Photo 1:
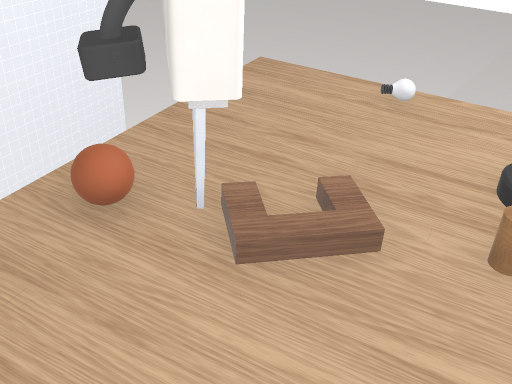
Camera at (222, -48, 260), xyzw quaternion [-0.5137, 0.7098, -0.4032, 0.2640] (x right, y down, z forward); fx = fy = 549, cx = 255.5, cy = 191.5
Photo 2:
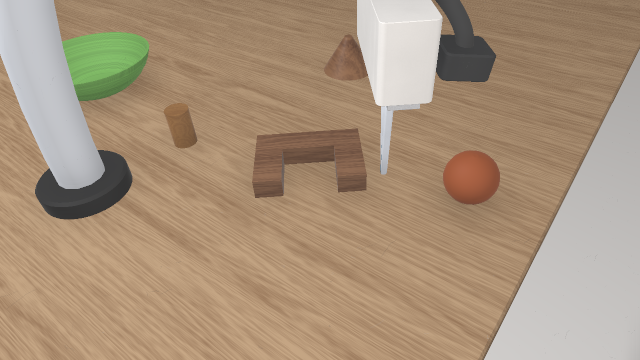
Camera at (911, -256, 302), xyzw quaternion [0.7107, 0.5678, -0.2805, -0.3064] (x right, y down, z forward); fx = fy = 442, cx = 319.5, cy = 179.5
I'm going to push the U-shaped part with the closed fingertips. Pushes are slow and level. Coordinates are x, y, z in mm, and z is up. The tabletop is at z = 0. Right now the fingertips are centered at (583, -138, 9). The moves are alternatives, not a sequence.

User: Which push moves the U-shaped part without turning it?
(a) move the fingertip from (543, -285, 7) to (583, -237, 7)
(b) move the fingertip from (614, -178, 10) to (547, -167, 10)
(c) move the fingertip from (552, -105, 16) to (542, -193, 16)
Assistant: (c)

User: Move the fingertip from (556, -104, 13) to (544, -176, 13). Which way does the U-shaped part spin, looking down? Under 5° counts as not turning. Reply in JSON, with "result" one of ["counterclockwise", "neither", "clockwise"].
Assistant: {"result": "neither"}

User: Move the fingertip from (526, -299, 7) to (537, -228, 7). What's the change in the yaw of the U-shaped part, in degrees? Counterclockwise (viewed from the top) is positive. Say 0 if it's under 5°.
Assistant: 0
